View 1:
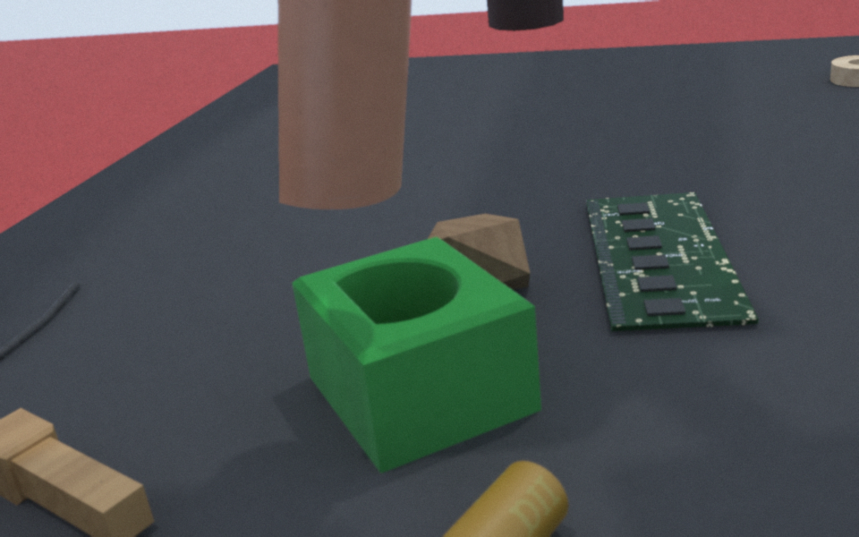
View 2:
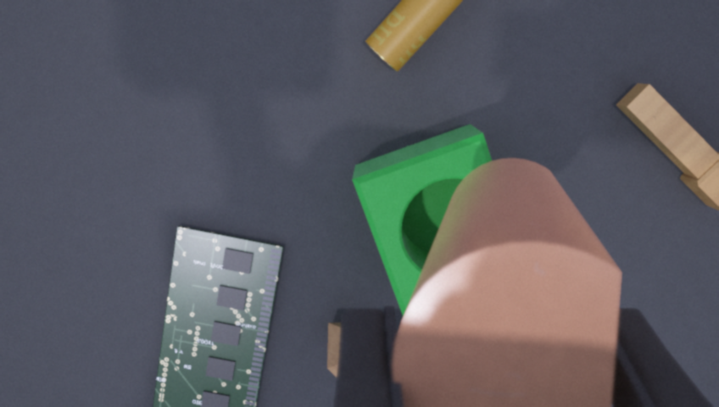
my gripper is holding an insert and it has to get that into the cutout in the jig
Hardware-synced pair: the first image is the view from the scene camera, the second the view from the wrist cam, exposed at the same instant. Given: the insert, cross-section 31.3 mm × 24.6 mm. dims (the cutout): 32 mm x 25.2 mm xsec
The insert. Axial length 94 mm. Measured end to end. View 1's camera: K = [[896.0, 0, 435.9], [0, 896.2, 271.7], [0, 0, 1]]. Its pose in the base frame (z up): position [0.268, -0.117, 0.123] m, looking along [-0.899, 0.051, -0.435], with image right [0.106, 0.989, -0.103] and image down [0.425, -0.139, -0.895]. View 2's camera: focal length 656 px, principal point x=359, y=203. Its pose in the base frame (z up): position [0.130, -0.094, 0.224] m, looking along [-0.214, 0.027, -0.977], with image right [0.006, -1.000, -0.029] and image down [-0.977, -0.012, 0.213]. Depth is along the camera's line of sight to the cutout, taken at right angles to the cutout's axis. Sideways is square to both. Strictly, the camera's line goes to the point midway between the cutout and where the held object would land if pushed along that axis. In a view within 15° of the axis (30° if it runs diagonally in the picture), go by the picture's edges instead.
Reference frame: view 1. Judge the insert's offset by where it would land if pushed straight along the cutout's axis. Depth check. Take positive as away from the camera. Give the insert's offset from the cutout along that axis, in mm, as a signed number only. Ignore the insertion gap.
-11.1

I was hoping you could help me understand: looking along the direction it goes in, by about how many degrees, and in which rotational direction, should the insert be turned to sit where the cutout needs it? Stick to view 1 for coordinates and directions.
20.3° counterclockwise

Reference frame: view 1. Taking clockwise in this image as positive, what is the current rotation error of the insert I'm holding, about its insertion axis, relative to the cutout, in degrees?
+20.3°

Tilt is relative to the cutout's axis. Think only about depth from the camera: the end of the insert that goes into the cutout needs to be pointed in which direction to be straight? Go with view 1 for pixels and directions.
Toward the camera

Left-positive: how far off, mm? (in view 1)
10.4 mm

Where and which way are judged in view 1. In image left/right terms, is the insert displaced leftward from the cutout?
Yes
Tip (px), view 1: x=325, y=179
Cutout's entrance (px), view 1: x=390, y=288
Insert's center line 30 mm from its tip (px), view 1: x=328, y=32
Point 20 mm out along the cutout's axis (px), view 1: x=379, y=209
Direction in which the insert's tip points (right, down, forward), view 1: [-0.07, 0.89, 0.46]
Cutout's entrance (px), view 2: x=453, y=230
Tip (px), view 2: x=510, y=220
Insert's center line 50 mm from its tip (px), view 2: x=516, y=272
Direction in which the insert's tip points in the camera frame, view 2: [0.20, -0.16, 0.97]
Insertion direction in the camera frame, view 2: [0.03, -0.21, 0.98]
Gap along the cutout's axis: 32.9 mm
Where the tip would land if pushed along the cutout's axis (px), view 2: x=488, y=194
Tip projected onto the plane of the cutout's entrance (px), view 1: x=348, y=317

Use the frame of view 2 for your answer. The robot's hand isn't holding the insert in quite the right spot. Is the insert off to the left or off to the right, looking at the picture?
It's off to the right.

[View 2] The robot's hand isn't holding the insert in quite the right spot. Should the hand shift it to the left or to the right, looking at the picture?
It should shift it to the left.
